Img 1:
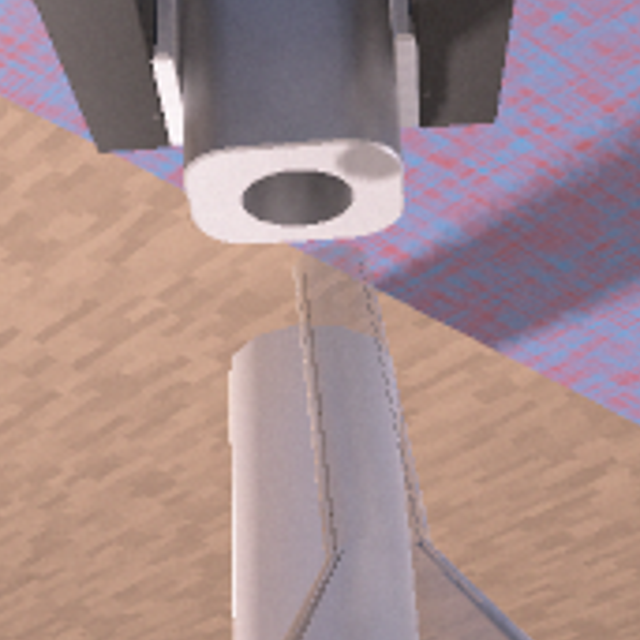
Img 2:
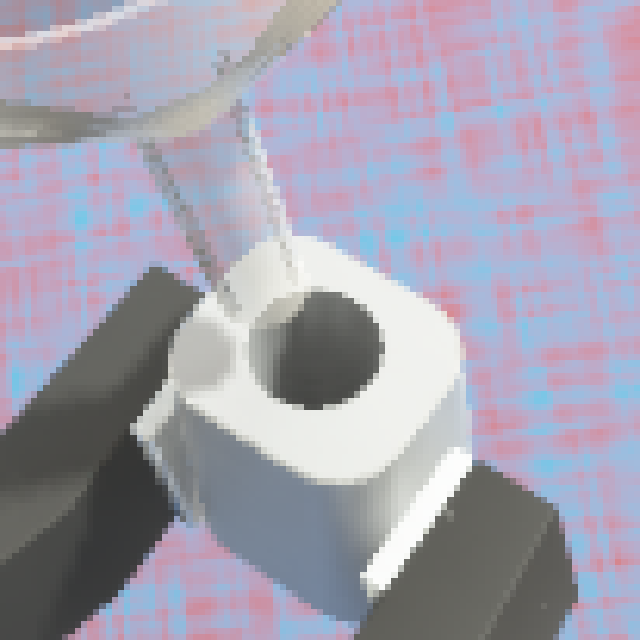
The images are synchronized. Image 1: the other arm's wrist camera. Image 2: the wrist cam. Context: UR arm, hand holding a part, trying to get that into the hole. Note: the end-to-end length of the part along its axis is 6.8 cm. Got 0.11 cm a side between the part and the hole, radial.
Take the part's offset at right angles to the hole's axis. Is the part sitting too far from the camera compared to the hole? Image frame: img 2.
Yes

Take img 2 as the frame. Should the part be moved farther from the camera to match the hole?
No

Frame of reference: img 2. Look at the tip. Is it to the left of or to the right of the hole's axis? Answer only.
left

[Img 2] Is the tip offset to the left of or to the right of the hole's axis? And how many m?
0.003 m left

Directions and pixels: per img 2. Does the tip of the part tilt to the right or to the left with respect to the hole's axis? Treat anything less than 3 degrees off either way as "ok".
right
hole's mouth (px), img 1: (297, 198)
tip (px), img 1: (331, 266)
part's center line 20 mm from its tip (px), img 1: (362, 455)
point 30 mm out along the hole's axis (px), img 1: (311, 487)
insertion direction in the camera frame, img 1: [-0.01, -0.84, 0.54]
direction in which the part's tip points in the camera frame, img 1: [-0.08, -0.78, 0.62]
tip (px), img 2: (263, 289)
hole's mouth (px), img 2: (314, 348)
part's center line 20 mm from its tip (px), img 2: (204, 155)
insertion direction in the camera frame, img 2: [0.22, 0.65, 0.73]
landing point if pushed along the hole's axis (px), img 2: (273, 344)
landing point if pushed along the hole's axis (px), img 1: (326, 188)
